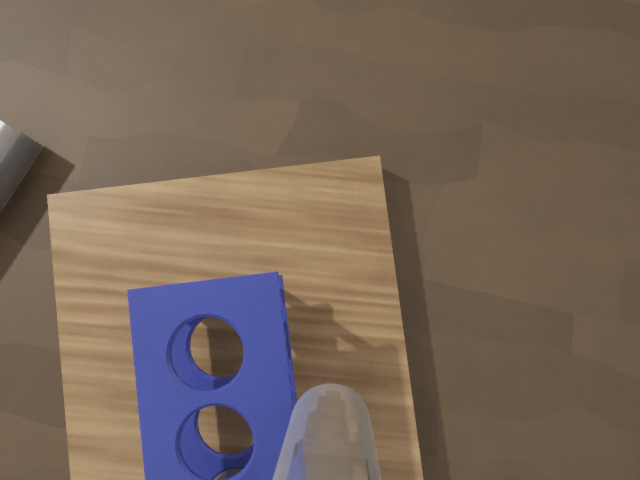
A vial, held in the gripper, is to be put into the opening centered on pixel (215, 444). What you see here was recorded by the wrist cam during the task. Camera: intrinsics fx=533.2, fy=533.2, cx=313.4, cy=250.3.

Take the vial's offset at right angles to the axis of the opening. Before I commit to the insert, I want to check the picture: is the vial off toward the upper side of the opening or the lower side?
It's off toward the upper side in the picture.
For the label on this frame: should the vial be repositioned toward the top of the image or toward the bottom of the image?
Bottom
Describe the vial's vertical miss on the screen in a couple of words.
Too far up
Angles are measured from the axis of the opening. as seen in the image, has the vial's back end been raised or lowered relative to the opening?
it's been lowered.
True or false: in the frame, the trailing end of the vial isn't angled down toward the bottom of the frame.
False
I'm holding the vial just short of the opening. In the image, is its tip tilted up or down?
Up
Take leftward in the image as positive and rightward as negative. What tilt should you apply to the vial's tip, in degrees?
3°
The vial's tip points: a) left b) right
b
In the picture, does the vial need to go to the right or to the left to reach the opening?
It needs to go to the left.
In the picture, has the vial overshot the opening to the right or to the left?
It has overshot to the right.
